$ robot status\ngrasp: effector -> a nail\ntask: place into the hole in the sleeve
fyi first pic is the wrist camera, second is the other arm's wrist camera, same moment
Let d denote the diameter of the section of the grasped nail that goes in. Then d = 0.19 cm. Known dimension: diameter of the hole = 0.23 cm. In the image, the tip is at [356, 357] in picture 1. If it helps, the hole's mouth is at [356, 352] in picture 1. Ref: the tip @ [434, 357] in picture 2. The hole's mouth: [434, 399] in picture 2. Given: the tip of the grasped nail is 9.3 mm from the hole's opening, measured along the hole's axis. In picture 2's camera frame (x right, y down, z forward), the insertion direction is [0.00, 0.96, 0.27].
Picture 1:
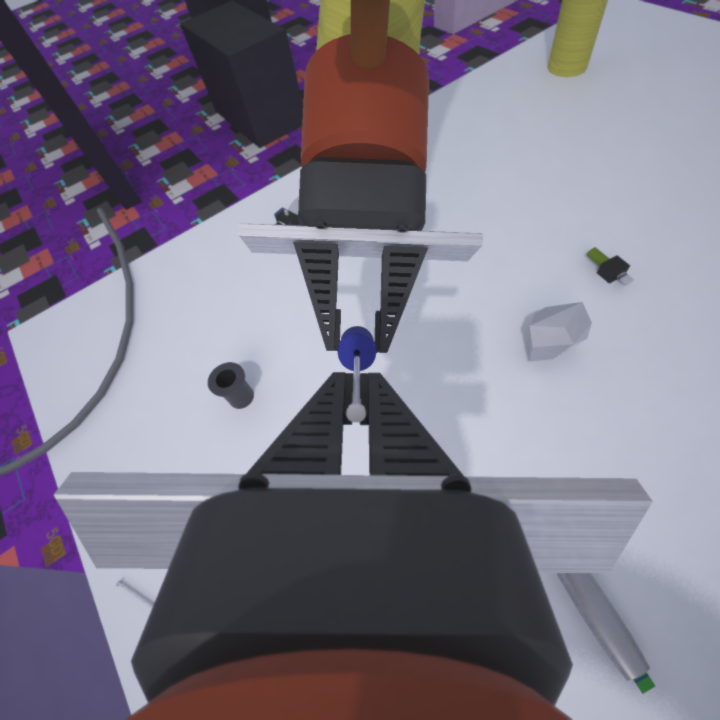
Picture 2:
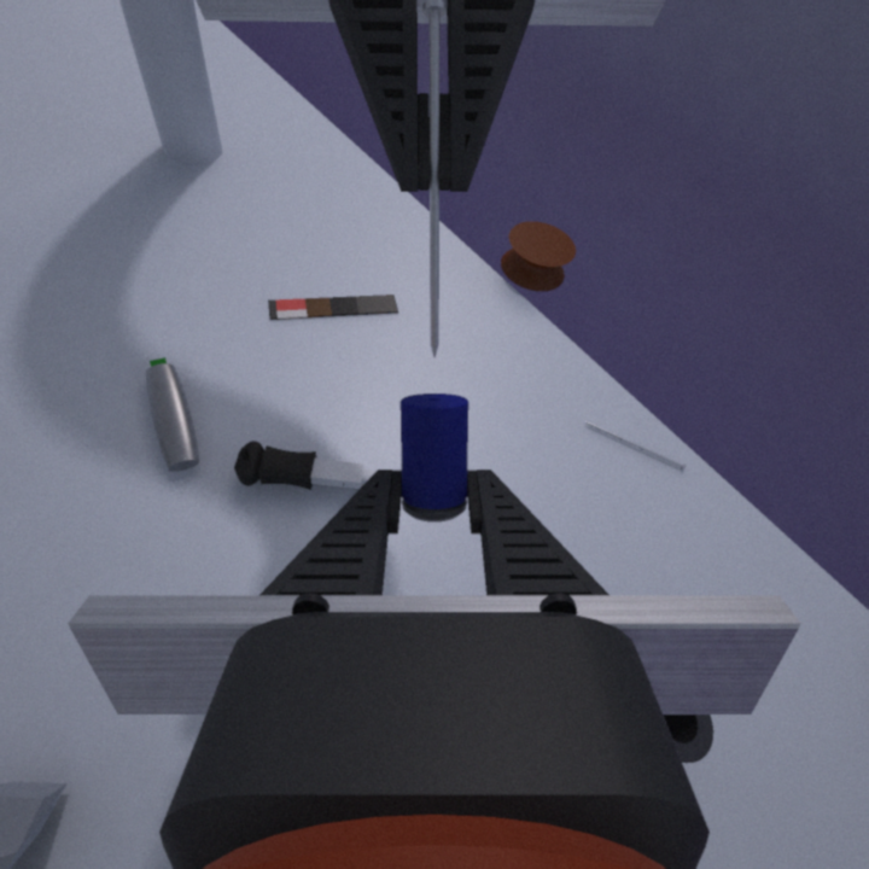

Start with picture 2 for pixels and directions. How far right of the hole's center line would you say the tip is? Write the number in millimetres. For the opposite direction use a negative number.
0.0

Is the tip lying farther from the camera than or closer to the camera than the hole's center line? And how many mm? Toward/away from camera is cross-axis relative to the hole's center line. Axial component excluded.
0.0 mm

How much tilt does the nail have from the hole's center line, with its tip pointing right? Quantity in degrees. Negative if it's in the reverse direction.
0

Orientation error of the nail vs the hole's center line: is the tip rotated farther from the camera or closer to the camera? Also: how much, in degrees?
0 degrees

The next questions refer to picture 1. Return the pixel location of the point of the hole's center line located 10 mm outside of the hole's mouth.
[356, 357]

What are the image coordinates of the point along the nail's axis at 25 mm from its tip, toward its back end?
[356, 372]

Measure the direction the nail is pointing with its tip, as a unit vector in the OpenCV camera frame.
[0.00, -0.20, 0.98]

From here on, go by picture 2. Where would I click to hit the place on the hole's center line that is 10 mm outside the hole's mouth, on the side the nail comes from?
[434, 354]

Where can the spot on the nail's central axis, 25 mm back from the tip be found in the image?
[434, 234]

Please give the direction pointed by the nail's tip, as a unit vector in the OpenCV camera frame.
[0.00, 0.96, 0.27]

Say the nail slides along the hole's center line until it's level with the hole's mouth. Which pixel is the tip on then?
[434, 399]

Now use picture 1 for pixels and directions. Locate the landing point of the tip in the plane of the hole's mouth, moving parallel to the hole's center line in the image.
[356, 352]
